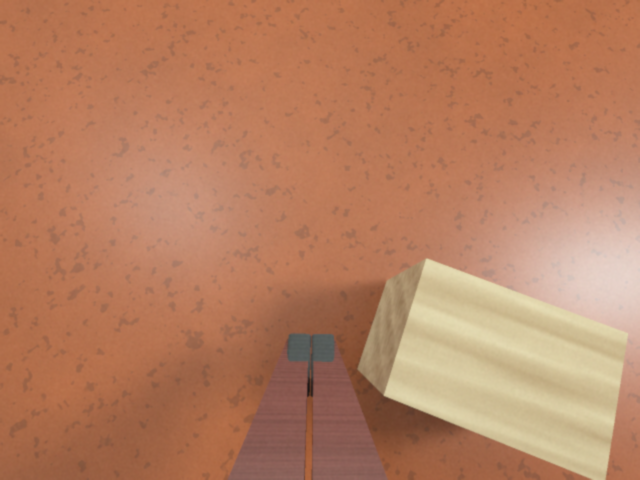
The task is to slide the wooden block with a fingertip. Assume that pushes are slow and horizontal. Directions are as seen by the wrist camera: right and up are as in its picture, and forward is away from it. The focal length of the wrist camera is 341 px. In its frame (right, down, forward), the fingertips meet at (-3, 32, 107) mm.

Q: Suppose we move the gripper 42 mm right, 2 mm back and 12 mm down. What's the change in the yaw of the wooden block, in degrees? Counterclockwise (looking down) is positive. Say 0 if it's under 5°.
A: 29

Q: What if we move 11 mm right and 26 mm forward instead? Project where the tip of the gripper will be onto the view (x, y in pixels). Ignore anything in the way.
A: (342, 323)

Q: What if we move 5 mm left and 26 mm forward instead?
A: (299, 322)

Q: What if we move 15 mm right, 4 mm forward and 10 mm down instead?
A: (356, 370)

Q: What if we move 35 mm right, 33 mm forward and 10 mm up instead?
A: (398, 294)
